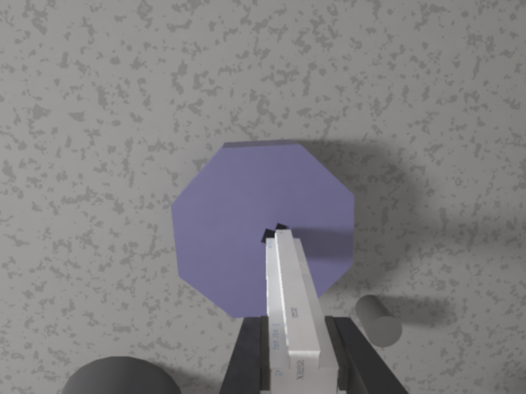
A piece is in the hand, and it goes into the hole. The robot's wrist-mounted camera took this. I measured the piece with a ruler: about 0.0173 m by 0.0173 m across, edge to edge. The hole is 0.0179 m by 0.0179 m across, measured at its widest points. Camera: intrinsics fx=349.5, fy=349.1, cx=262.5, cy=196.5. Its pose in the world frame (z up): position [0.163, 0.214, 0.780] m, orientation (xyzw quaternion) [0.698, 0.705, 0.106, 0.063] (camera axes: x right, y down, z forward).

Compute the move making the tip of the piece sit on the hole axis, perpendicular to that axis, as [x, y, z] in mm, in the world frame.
[-1.1, -1.6, 0.0]
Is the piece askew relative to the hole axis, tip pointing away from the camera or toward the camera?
Away
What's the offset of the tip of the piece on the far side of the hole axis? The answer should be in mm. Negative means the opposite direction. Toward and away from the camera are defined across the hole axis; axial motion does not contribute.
+1.6
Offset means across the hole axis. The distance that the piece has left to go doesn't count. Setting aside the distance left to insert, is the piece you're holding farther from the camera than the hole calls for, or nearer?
Farther
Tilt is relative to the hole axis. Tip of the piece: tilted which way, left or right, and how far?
3° to the right
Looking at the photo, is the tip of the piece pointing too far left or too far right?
It's pointing too far right.
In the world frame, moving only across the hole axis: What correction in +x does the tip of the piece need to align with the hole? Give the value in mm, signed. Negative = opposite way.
-1.1
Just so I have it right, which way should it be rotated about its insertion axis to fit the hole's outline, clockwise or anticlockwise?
Clockwise
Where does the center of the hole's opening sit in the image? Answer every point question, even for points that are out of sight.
[278, 240]
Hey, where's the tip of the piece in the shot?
[282, 245]
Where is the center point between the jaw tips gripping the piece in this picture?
[296, 325]
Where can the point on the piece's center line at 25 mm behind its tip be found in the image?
[285, 264]
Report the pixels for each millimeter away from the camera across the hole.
1.8
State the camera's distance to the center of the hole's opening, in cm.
18.8 cm
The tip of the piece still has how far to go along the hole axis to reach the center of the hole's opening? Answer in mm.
4.5 mm
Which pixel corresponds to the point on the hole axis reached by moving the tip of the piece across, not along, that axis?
[279, 243]
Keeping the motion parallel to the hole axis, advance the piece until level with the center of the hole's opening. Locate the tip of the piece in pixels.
[281, 242]
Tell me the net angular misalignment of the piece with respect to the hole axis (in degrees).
4
